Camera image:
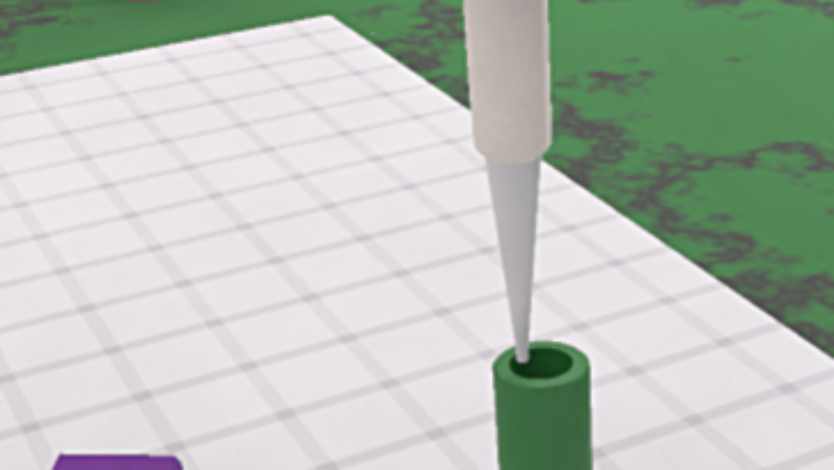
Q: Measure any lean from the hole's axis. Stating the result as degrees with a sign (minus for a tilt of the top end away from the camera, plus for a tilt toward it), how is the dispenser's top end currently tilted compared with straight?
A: +12°

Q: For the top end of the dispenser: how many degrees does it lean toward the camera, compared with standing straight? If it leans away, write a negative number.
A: +12°

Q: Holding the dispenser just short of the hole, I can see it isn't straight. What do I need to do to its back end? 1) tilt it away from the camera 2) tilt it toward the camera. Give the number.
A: 1

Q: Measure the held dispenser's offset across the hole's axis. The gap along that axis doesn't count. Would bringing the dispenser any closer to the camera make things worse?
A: Yes

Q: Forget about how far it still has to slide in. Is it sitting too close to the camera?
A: Yes

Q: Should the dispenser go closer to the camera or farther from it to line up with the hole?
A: Farther

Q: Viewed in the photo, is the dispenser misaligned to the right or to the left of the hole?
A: Left

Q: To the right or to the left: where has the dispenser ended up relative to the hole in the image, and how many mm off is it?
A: To the left, 3 mm
